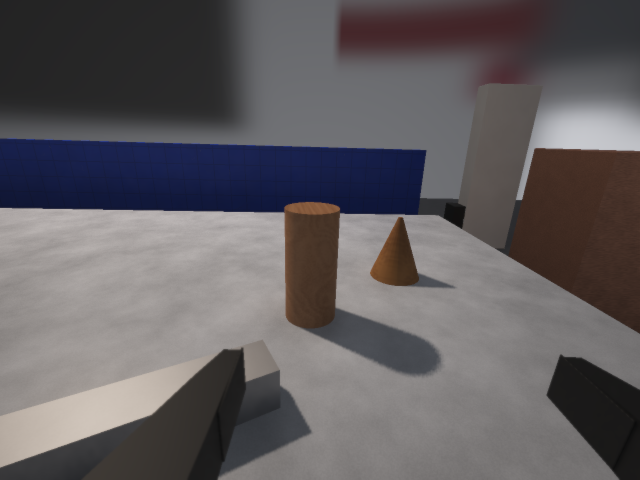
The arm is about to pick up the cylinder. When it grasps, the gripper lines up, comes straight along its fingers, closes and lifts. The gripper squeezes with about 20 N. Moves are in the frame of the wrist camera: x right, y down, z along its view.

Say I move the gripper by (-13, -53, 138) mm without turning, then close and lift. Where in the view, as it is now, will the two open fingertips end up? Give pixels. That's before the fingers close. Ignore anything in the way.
(272, 223) and (398, 227)

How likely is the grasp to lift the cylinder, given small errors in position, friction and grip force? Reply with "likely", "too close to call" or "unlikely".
too close to call

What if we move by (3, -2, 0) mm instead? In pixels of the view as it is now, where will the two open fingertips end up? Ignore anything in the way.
(255, 363) and (562, 370)

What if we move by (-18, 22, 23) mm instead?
(213, 398) and (461, 403)

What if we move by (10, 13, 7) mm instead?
(279, 398) and (565, 404)

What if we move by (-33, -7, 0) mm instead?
(140, 347) and (449, 354)

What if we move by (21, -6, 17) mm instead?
(311, 333) and (571, 339)
